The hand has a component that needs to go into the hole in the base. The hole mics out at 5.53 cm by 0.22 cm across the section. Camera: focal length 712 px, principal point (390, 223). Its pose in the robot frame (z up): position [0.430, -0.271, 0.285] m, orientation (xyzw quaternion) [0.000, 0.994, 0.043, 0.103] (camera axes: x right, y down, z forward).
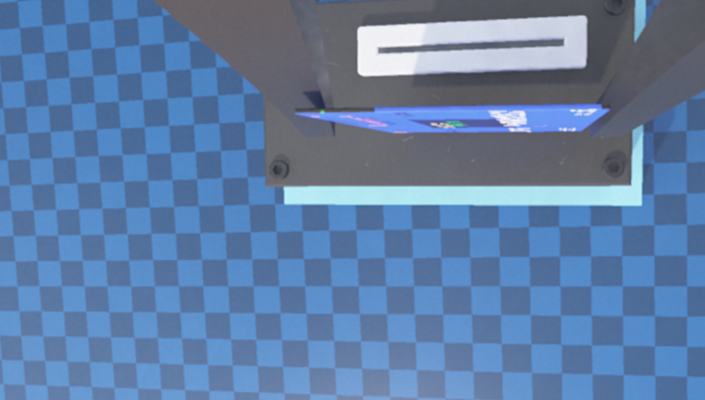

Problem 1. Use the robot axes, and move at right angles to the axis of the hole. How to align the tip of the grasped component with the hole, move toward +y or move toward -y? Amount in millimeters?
25.0 mm -y

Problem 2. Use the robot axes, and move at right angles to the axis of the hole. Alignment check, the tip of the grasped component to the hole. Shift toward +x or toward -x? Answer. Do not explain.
+x

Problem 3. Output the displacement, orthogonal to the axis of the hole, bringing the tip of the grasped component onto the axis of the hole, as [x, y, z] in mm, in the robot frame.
[5.1, -25.0, 0.0]

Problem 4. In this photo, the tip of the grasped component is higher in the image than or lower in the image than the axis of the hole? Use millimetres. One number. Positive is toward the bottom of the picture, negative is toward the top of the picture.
25.0

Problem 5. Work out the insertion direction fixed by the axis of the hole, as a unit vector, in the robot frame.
[0.00, 0.00, -1.00]

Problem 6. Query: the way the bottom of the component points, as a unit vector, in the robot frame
[0.00, 0.00, -1.00]

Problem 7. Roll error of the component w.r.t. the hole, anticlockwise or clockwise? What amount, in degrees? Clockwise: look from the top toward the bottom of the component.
1 degree clockwise

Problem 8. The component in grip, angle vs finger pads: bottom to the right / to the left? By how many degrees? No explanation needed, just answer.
12 degrees right

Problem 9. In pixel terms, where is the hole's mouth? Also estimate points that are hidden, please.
(468, 46)

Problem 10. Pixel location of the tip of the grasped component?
(484, 130)

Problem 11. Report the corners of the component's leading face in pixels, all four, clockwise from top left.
(396, 129), (575, 127), (575, 131), (396, 132)

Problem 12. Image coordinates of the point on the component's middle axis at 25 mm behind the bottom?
(476, 126)

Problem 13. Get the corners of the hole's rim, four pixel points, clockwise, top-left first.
(377, 46), (564, 38), (564, 45), (378, 53)

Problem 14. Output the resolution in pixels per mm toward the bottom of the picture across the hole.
3.4

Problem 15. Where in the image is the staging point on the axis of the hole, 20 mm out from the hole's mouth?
(461, 34)

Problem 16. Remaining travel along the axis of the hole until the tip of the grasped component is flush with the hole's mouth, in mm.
Unclear from nearly end-on: probably 0 to 15 mm. A side view would help.

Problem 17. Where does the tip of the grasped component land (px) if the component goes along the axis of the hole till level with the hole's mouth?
(485, 131)
